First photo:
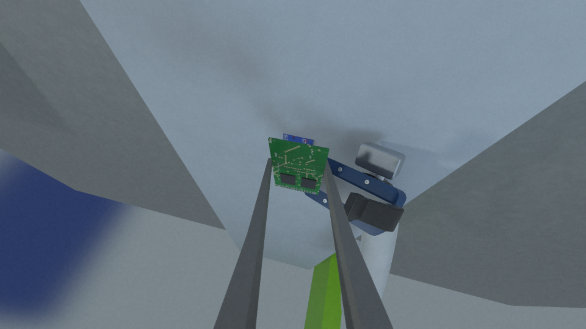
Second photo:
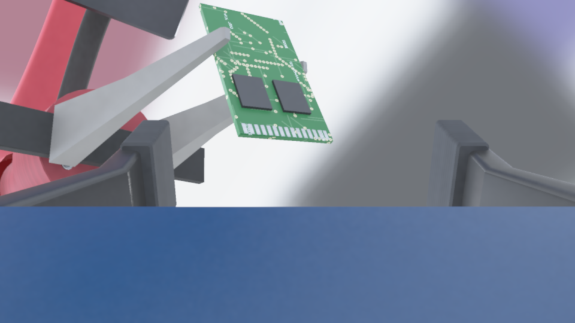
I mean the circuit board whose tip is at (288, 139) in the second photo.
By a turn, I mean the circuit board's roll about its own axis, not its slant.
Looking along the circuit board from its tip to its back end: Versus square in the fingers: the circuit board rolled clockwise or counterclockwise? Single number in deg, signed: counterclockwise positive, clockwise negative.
13
